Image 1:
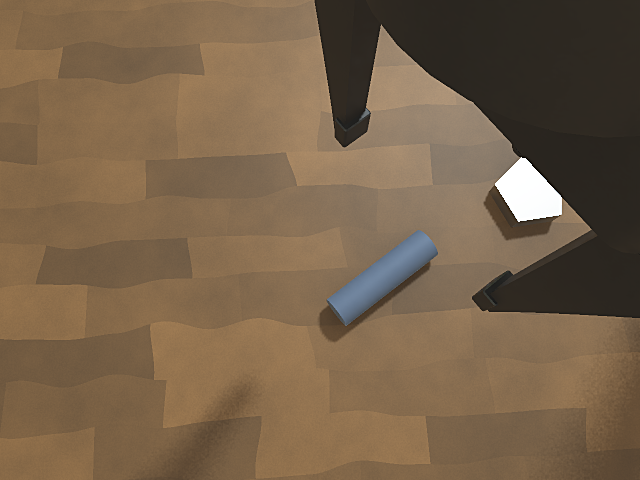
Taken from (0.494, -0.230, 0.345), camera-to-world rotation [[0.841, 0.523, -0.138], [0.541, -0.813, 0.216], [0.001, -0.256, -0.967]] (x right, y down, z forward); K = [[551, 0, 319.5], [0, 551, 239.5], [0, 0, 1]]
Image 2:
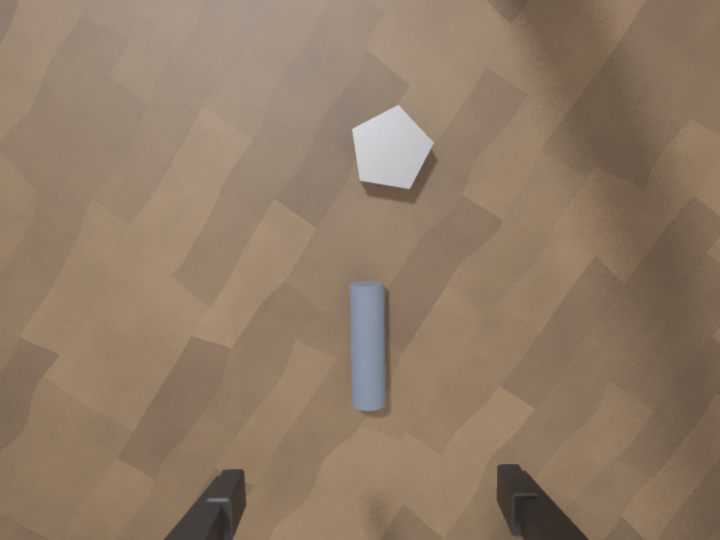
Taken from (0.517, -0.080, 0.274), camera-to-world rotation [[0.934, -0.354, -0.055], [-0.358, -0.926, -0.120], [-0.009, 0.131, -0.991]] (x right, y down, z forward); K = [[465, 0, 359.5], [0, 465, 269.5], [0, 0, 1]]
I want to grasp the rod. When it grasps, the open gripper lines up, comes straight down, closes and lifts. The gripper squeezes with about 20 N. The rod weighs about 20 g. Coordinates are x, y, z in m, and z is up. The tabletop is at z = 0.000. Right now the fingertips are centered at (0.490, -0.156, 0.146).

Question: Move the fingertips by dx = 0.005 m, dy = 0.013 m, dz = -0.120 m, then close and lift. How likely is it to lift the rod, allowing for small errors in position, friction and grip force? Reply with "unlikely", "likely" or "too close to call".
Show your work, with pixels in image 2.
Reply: Open fingertips: (300, 333) and (435, 330)
Their height above the table: 0.026 m
Way in: clear.
Between the pads: nothing. They close 0.006 m short of it.
Answer: unlikely

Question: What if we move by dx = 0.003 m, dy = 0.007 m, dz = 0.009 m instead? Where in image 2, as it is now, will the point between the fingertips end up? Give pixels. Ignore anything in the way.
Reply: (371, 479)

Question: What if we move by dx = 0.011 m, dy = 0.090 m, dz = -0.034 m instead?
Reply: (304, 187)

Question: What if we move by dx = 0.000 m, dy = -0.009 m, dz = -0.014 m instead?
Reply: (380, 485)
